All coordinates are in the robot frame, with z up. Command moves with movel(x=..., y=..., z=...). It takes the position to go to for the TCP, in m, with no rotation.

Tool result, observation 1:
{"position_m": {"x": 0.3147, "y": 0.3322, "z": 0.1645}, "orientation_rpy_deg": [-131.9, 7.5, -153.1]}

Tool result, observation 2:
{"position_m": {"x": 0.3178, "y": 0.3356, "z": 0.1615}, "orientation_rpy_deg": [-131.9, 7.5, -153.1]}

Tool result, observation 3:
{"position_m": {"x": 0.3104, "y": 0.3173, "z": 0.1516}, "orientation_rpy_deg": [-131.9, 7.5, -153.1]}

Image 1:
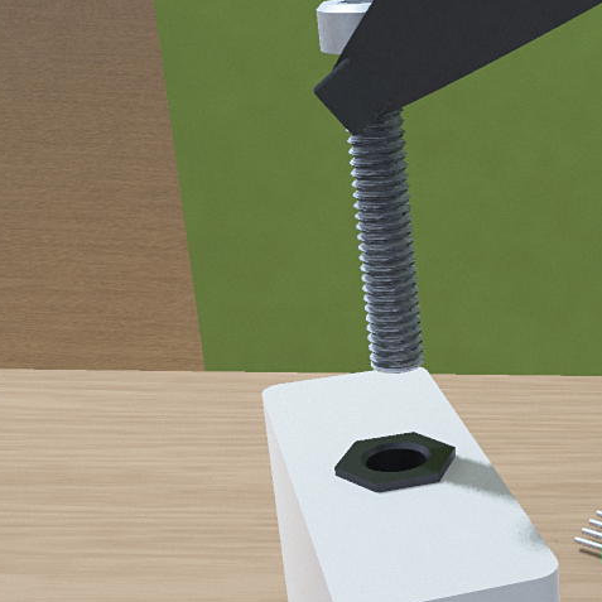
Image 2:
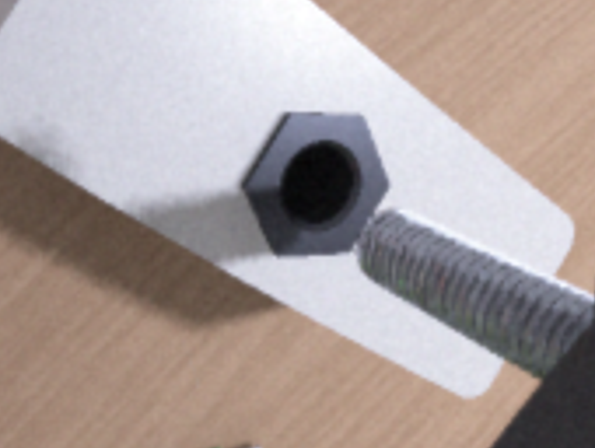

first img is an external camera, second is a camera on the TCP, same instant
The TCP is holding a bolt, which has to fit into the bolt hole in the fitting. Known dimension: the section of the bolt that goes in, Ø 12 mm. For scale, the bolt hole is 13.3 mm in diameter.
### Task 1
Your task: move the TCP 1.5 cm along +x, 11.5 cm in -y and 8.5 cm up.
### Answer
movel(x=0.3254, y=0.2023, z=0.2366)
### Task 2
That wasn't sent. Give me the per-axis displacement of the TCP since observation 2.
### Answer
{"x": -0.0074, "y": -0.0183, "z": -0.0099}
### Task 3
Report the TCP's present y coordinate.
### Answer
0.3173 m
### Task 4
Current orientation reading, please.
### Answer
[-131.9, 7.5, -153.1]
